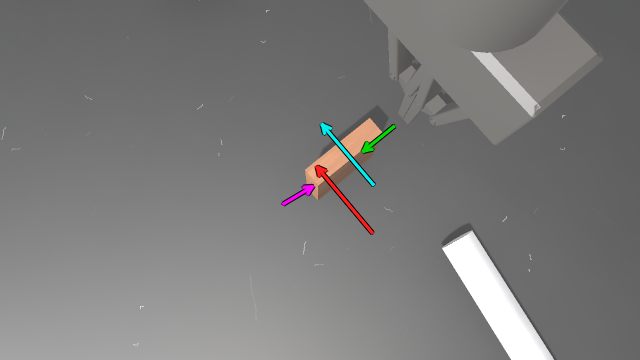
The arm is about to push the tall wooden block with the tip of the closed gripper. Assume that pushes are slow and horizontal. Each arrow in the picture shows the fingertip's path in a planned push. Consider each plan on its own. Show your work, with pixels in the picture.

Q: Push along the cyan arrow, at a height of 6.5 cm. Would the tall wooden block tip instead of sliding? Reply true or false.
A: Center of mass: (341, 162)
Path: (373, 184) to (322, 124)
The push is 6.5 cm up, and the edge of the base is 0.7 cm past the center of mass.
Tipping takes table friction over about 0.1, and most tables have more.
Answer: true

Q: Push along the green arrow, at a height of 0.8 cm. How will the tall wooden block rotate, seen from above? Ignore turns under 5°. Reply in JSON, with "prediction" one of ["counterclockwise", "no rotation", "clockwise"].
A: Center of mass: (341, 162)
Path: (393, 126) to (363, 151)
The line of the push goes through the center of mass.
That leaves almost no lever to turn it.
Answer: {"prediction": "no rotation"}
